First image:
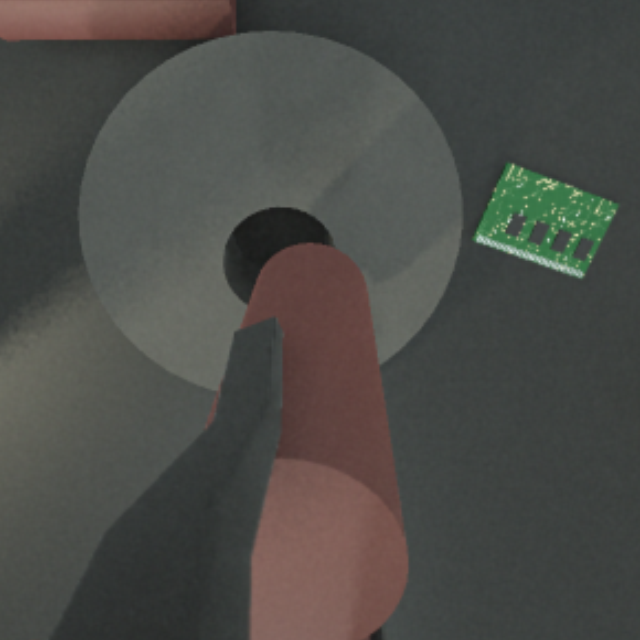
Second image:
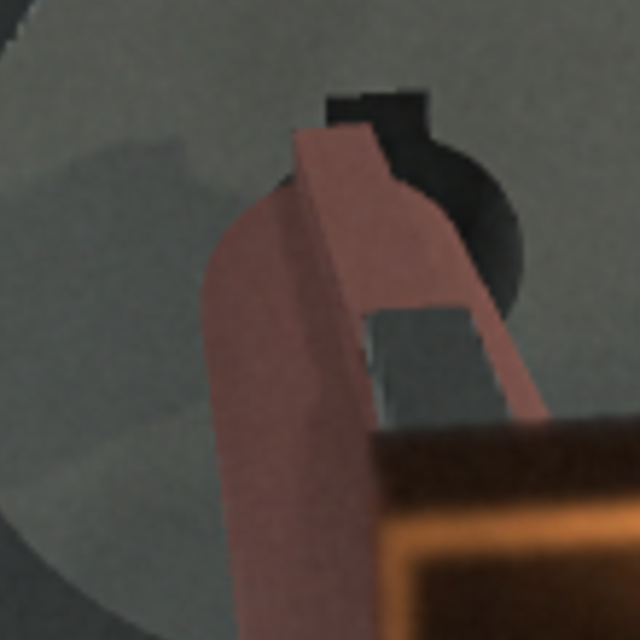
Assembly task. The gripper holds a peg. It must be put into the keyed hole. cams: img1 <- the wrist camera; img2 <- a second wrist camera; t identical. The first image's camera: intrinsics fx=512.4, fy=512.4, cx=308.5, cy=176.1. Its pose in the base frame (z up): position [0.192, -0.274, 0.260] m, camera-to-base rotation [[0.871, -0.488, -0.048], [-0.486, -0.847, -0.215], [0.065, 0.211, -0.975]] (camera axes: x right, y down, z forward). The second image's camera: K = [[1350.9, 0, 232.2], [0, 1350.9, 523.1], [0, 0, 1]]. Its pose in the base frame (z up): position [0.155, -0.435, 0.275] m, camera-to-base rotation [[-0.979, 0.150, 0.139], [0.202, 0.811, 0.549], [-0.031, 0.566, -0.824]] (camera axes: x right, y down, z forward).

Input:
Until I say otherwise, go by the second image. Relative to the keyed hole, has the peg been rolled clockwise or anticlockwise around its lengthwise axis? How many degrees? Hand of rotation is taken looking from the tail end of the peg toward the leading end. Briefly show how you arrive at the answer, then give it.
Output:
Across its leading end, its midline runs from (201, 316) to (469, 288)
Matched to the keyed hole, that would run from (201, 318) to (469, 286)
So it's rolled about 1° clockwise
Answer: 1° clockwise

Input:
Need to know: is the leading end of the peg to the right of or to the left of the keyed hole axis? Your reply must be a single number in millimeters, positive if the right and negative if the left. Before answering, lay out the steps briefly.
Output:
Leading end at (335, 302), keyed hole at (384, 270)
Gap along the axis ≈ 25.7 mm
Pushed straight in, it lands at (330, 234)
Its miss has a component of 48.9 px to the left
Scale that way ≈ 6.14 px/mm
Offset = 48.9 / 6.14 = 8.0 mm
Answer: -8.0

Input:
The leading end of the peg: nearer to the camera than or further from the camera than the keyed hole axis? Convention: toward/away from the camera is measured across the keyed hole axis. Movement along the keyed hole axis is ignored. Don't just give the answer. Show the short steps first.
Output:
The second image: leading end at (335, 302), keyed hole at (384, 270)
The first image: leading end at (311, 296), keyed hole at (280, 261)
Let g be the gap along the axis, d the offset away from the second image's camera, and s the offset to the right in the second image
s ≈ -8.0 mm
In the second image it looks 3.4 mm out along the axis: 0.41 g + 0.91 d + 0.04 s = 3.4
In the first image it looks 12.6 mm out along the axis: 0.37 g - 0.84 d + 0.4 s = 12.6
Solving: g = 25.7 mm, d = -7.5 mm
Answer: Nearer

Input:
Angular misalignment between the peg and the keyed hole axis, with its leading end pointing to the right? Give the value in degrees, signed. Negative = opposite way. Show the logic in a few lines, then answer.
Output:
Leading end at (335, 302)
30 mm back along its center line: (367, 409)
If it were straight, that would be at (343, 403)
The difference has a component of 23.4 px to the right
At about 7.8 px/mm, that's 23.4 / 7.8 = 3.0 mm
Its tail end leans asin(3.0 / 30) = 6° that way, so its leading end points to the left
Answer: -6
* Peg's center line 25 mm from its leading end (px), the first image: (307, 333)
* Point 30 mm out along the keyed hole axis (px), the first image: (281, 294)
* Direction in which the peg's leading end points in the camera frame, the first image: [0.05, -0.21, 0.98]
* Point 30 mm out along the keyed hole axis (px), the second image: (396, 354)
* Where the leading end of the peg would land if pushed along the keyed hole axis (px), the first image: (306, 268)

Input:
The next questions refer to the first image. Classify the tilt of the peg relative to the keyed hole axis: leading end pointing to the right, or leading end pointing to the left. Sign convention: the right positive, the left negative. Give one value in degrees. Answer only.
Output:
+6
